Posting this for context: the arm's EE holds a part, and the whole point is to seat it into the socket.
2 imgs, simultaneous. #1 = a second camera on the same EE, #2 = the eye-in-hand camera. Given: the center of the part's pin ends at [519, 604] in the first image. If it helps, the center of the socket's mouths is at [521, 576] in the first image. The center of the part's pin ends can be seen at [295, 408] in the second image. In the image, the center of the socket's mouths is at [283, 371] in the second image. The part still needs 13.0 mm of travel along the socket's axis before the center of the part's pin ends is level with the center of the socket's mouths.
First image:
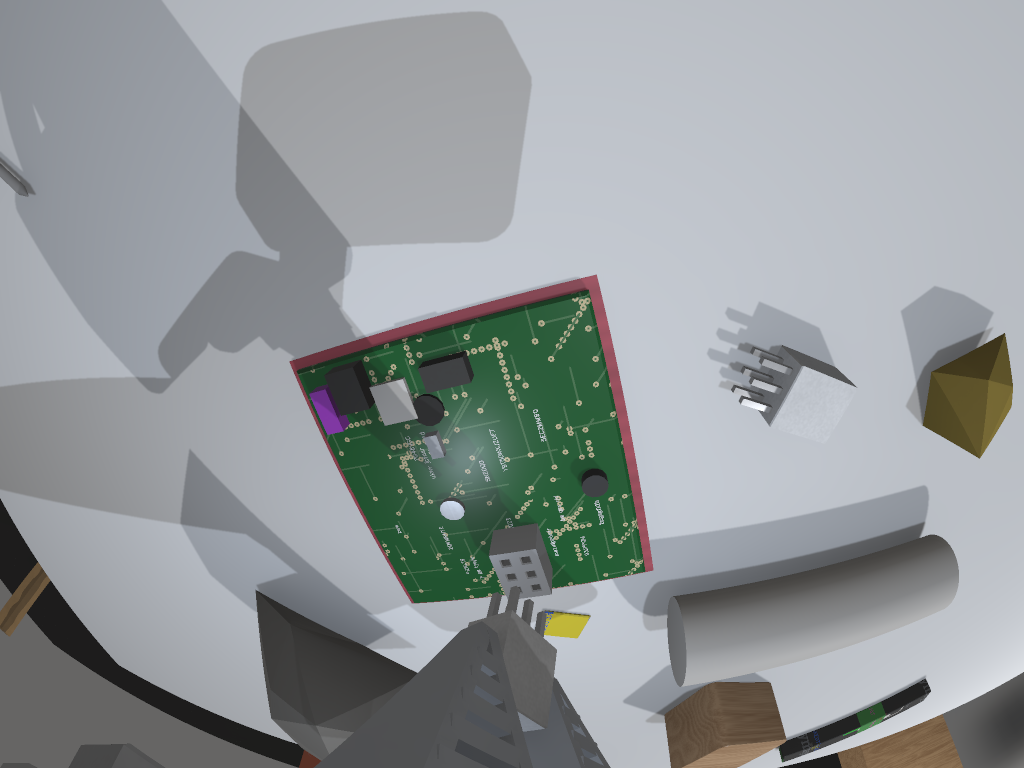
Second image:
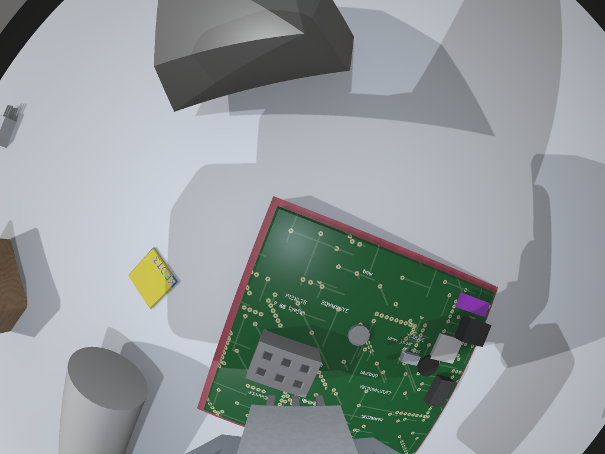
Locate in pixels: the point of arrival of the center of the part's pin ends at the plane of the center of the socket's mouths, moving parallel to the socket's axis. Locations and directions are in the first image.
[523, 564]

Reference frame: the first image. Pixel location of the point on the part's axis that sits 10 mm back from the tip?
[512, 640]

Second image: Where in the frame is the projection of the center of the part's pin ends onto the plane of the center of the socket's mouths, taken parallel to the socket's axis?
[294, 380]

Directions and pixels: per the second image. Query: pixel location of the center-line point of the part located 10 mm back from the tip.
[295, 432]

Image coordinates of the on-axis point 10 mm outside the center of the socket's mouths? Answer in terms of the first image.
[518, 606]

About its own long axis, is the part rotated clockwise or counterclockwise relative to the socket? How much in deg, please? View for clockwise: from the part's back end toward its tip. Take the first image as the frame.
20° counterclockwise

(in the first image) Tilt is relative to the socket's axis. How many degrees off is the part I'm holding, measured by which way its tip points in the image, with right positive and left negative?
4°

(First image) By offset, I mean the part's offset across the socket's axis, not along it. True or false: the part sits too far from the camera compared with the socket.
False

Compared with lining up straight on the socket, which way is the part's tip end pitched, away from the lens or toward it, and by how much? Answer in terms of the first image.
Toward the lens, 3°

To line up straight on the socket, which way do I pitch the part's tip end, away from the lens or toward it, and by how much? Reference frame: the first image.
Away from the lens, 3°

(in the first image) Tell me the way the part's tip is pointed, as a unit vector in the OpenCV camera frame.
[0.16, -0.43, 0.89]

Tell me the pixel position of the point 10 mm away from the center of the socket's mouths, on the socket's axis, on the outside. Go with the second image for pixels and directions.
[281, 390]
